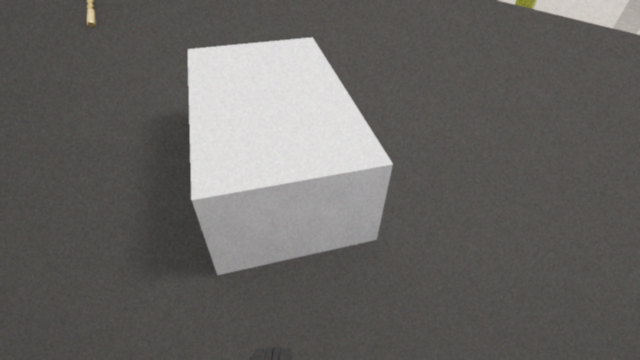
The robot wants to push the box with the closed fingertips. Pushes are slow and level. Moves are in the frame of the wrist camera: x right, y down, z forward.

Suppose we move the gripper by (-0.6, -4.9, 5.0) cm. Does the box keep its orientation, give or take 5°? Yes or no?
Yes

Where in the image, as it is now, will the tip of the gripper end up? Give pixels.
(274, 176)

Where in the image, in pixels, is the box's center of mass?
(273, 135)

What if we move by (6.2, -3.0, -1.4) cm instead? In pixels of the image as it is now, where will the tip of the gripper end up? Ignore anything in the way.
(546, 255)

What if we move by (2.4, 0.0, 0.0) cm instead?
(366, 359)
